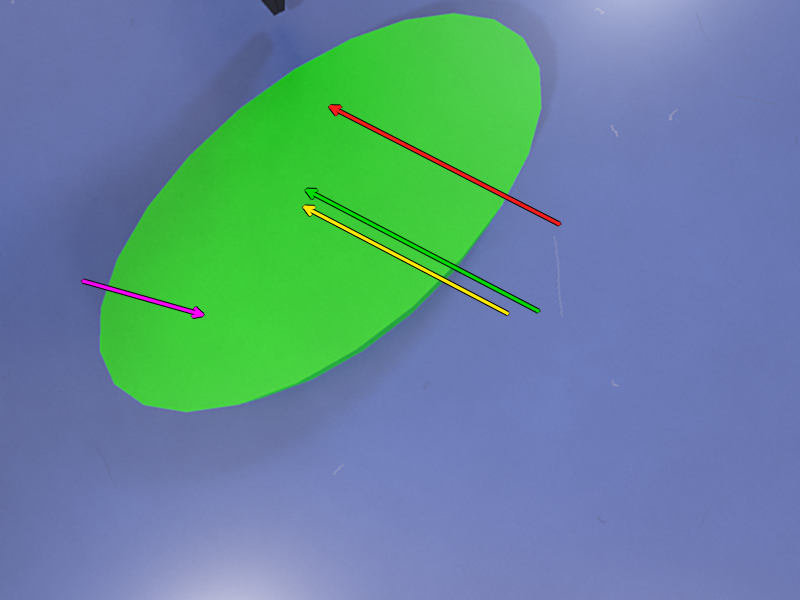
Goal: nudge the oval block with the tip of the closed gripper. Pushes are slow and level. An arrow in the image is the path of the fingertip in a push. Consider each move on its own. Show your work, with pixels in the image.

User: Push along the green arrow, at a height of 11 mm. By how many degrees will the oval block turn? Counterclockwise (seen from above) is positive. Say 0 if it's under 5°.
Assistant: Center of mass: [330, 217]
Path: [538, 311] to [307, 190]
Looking along the push, its line passes 5 mm right of the center of mass.
Pushing on the right turns it counterclockwise.
Answer: 8

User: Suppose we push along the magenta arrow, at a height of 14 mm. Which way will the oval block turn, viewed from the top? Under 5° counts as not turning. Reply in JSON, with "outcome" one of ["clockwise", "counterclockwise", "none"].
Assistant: Center of mass: [330, 217]
Path: [83, 281] to [201, 314]
Looking along the push, its line passes 41 mm right of the center of mass.
Pushing on the right turns it counterclockwise.
Answer: {"outcome": "counterclockwise"}
